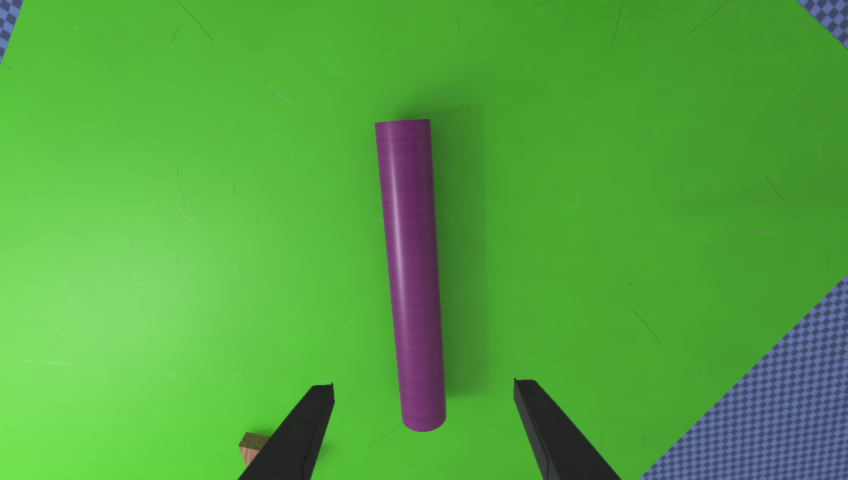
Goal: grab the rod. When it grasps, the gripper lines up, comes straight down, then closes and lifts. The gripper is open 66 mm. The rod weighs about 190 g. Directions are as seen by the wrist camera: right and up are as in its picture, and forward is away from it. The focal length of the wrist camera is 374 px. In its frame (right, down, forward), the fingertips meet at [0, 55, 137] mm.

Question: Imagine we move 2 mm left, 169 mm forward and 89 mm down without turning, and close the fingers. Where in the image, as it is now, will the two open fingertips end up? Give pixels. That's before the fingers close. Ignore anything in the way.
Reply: [380, 416] and [461, 414]

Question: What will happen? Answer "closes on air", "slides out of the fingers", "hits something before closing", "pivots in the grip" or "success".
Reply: closes on air

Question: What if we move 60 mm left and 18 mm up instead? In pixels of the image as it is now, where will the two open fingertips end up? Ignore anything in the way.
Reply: [170, 343] and [350, 339]

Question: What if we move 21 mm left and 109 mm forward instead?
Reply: [341, 325] and [441, 322]
